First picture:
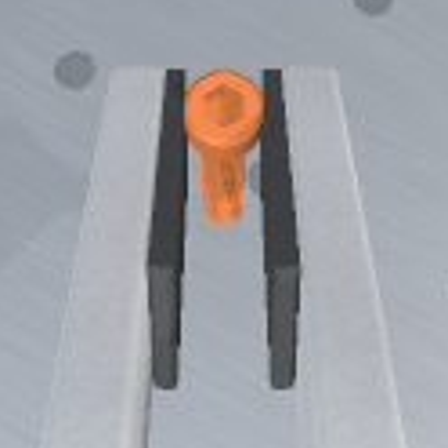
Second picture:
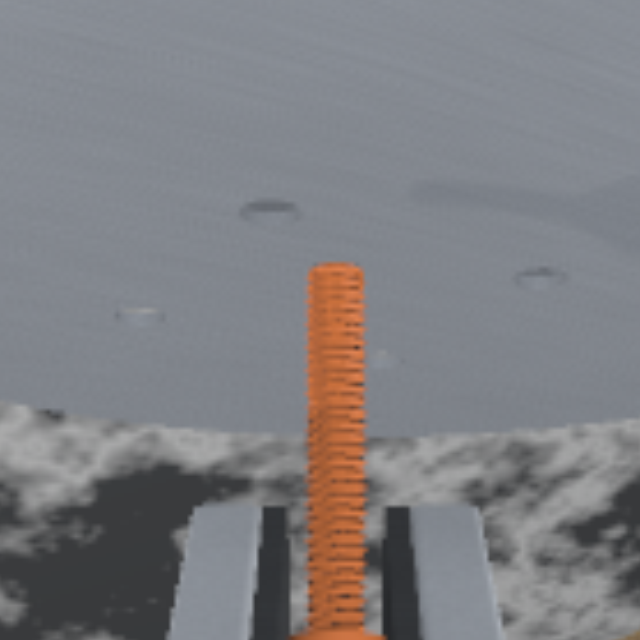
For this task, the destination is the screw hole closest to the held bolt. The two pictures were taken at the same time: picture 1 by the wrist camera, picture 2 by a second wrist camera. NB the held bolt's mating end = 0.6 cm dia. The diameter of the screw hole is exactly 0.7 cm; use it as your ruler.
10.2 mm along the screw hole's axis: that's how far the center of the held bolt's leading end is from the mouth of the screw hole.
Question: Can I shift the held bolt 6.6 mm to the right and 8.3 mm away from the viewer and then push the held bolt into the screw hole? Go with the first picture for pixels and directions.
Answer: Yes. It's already straight, so go ahead.
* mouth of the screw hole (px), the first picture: (268, 178)
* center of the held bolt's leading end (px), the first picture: (224, 207)
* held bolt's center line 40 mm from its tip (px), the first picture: (224, 113)
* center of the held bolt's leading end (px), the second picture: (336, 272)
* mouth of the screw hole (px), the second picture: (270, 213)
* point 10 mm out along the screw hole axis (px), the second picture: (269, 298)
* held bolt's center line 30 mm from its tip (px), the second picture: (336, 564)
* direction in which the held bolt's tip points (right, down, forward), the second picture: [0.00, -0.98, 0.22]
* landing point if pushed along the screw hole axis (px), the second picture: (336, 182)
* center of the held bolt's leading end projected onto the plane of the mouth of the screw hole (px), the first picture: (224, 225)
